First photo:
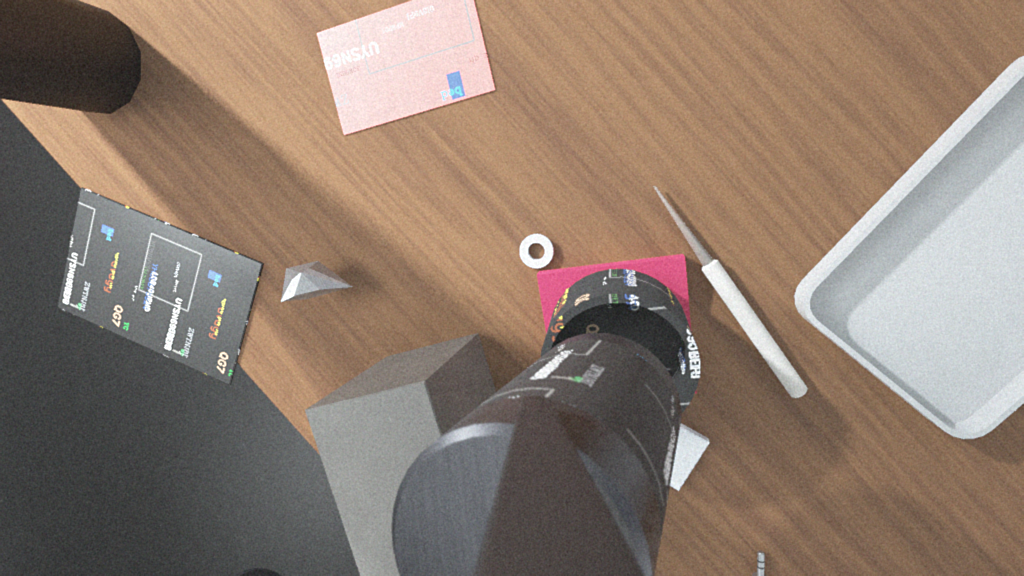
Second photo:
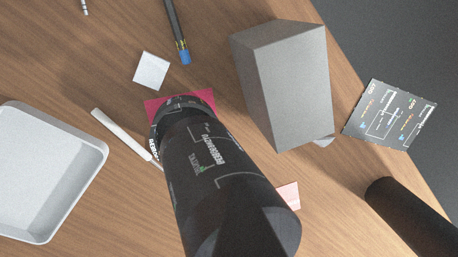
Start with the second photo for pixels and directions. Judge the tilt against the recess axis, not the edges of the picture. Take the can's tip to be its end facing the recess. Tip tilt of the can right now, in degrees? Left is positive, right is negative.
+9°
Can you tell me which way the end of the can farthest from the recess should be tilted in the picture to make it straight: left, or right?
Left
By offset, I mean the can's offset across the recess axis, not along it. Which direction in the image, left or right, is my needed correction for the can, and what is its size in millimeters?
Left, 6.4 mm
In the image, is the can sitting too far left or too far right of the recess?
Right
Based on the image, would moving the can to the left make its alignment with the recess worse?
No
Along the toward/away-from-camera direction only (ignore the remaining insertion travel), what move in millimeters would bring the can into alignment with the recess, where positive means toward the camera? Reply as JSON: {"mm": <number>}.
{"mm": -1.9}
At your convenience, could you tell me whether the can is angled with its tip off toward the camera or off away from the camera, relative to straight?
Toward
